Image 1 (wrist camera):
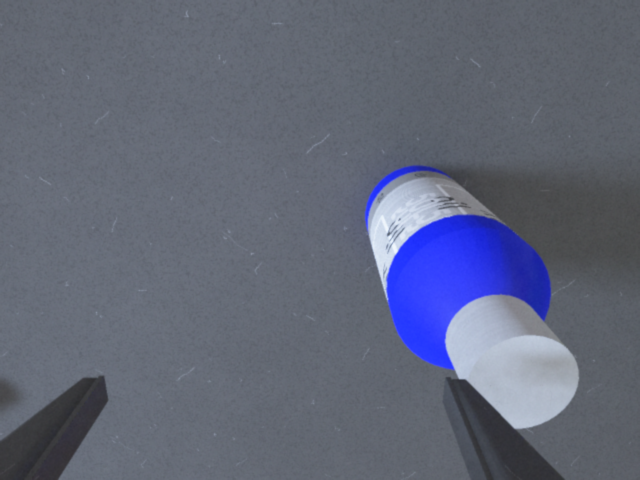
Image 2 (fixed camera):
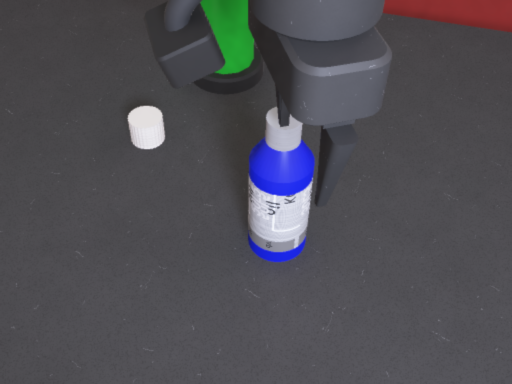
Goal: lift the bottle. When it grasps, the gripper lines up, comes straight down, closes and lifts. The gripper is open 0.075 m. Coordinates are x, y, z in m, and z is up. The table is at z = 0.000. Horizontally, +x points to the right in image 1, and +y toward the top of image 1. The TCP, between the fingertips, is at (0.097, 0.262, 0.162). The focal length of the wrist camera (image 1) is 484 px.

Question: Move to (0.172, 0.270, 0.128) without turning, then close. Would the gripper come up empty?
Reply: Yes.

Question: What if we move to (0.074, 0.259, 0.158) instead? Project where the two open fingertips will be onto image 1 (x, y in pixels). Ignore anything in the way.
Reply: (17, 384) and (338, 386)

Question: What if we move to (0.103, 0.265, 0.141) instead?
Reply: (161, 328) and (449, 329)

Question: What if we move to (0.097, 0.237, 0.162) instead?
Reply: (122, 472) and (434, 474)

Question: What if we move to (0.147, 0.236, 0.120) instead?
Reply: (328, 375) and (561, 376)

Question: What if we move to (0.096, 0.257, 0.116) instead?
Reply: (166, 310) and (403, 311)

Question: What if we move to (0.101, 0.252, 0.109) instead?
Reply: (190, 314) and (416, 315)
